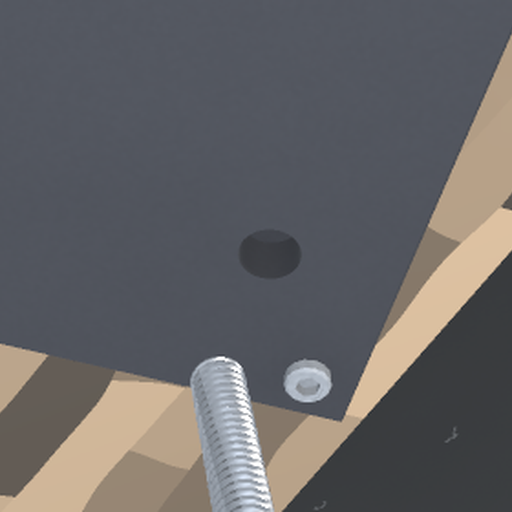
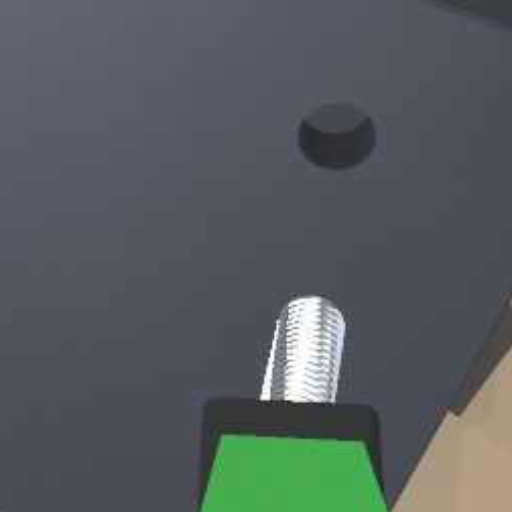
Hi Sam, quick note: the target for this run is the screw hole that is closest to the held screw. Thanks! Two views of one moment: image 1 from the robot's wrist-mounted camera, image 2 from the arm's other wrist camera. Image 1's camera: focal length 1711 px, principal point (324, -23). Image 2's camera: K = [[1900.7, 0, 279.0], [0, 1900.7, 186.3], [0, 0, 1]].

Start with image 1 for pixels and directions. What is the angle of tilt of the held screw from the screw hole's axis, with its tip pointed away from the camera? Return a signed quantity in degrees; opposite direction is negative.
7.0
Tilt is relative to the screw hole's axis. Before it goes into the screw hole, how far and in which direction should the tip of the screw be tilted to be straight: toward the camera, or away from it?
7.0° toward the camera
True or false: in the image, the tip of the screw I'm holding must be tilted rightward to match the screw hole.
True
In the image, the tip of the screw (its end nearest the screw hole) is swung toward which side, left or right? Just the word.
left
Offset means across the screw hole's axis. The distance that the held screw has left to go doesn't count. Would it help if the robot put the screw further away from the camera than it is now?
Yes
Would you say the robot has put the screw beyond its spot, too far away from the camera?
No
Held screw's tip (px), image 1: (217, 377)
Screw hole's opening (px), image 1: (269, 254)
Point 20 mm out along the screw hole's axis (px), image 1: (263, 398)
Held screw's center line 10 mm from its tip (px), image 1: (231, 450)
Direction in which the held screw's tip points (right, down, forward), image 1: [-0.18, -0.40, 0.90]
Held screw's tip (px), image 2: (311, 324)
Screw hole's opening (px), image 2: (337, 137)
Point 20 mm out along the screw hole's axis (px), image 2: (344, 284)
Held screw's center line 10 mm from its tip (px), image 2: (299, 390)
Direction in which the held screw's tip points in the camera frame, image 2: [0.10, -0.38, 0.92]
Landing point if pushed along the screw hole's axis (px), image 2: (308, 178)
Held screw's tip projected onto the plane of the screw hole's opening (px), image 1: (227, 238)
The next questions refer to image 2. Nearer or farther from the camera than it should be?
farther
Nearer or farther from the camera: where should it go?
nearer
